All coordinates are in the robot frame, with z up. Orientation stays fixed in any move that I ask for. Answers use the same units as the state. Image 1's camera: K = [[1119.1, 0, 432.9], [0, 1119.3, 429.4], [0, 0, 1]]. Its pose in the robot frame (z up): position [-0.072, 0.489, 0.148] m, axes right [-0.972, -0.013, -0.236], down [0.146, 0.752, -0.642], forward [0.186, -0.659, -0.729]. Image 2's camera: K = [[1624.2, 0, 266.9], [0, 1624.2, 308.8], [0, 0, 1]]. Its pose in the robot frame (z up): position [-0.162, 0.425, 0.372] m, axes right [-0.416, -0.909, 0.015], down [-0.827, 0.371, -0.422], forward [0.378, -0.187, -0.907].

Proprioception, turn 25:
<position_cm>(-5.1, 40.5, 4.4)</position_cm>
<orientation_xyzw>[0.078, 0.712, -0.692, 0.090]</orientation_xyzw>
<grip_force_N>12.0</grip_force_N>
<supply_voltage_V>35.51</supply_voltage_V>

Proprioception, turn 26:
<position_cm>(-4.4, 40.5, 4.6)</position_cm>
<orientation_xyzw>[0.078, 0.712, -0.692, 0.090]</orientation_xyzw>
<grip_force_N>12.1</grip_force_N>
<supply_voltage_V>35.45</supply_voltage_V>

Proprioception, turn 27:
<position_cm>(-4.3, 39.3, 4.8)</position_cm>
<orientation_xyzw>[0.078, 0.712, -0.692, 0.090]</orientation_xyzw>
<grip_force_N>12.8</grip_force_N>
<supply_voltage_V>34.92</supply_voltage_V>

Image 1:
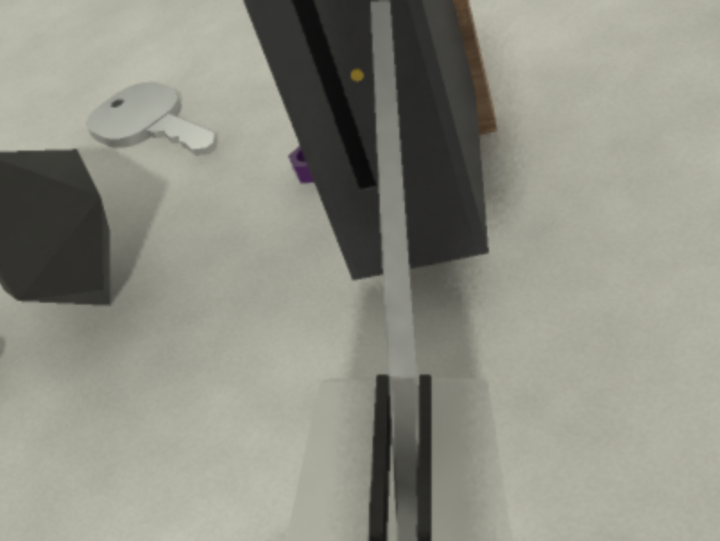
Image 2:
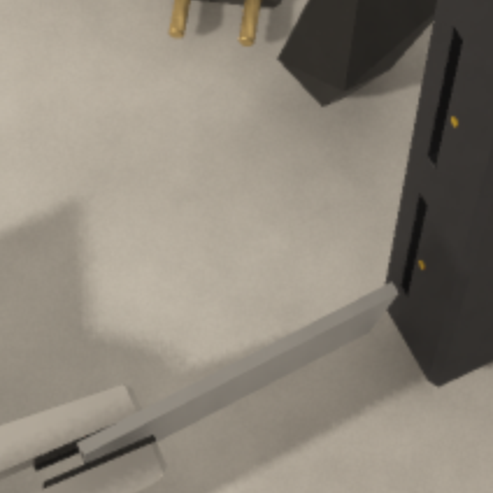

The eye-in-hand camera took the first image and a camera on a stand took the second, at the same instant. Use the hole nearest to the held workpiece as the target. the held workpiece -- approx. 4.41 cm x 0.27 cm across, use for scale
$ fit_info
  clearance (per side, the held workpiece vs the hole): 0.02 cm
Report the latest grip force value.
12.8 N

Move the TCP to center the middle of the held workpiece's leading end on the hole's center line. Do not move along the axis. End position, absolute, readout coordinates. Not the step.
(-3.4, 39.3, 5.1)
